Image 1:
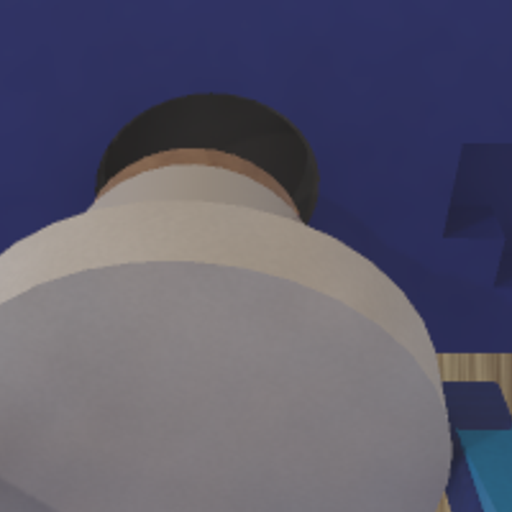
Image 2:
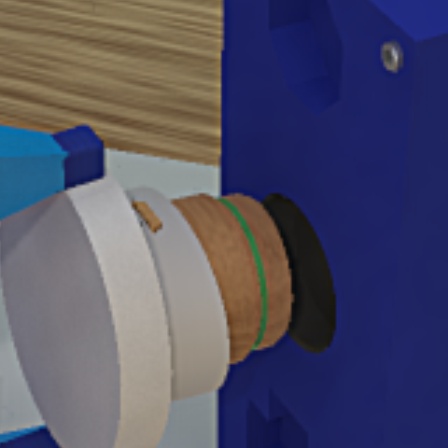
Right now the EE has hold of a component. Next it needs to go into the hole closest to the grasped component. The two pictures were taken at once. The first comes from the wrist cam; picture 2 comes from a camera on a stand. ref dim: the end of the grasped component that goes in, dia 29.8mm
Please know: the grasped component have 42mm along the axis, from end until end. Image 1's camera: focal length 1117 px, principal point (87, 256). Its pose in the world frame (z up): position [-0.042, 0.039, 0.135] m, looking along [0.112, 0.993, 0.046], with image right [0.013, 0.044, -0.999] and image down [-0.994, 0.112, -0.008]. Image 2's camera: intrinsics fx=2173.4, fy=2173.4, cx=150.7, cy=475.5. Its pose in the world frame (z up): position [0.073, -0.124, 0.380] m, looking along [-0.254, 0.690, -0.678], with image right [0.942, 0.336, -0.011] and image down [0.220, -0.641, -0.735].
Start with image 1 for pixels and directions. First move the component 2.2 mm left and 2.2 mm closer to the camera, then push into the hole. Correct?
No. That move goes the wrong way. Swing the component's rear end 4° right, pivoting on its leading end. Move the component 2.2 mm right and 2.2 mm closer to the camera. Then push it straight in.

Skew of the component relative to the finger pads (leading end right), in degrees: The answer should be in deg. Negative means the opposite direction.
+5

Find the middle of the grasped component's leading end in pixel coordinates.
(193, 233)

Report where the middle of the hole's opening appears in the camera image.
(206, 191)

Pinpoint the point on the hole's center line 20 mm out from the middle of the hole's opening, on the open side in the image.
(213, 278)

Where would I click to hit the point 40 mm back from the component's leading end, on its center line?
(180, 451)

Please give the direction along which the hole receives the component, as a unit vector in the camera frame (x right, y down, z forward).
[0.04, -0.61, 0.79]

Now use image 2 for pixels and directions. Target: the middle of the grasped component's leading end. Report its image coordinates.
(256, 269)

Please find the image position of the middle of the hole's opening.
(294, 274)

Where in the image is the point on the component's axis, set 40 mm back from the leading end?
(64, 313)

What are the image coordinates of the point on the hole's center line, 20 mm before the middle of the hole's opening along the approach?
(202, 303)

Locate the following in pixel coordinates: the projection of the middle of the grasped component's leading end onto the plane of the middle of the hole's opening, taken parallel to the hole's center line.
(288, 259)

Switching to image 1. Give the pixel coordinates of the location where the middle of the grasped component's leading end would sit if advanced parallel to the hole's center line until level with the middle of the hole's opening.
(192, 204)
